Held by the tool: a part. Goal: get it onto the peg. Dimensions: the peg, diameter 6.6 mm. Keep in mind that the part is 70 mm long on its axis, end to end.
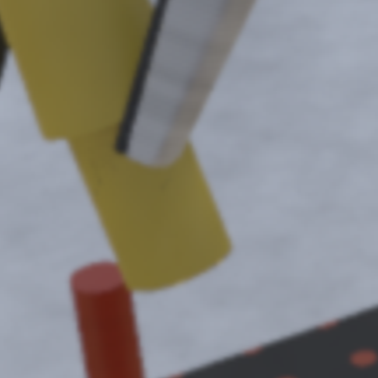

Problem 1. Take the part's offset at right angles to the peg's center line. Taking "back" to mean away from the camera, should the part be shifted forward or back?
back
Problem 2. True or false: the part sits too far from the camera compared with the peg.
False
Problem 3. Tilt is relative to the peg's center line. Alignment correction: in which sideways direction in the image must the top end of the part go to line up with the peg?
Right
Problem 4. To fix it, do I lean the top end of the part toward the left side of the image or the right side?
Right side
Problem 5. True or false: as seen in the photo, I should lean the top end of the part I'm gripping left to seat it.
False
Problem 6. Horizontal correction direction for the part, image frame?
left
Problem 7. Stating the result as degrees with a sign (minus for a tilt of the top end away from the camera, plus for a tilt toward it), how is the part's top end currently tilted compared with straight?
-14°
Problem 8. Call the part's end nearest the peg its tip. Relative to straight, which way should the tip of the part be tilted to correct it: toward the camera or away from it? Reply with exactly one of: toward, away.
away
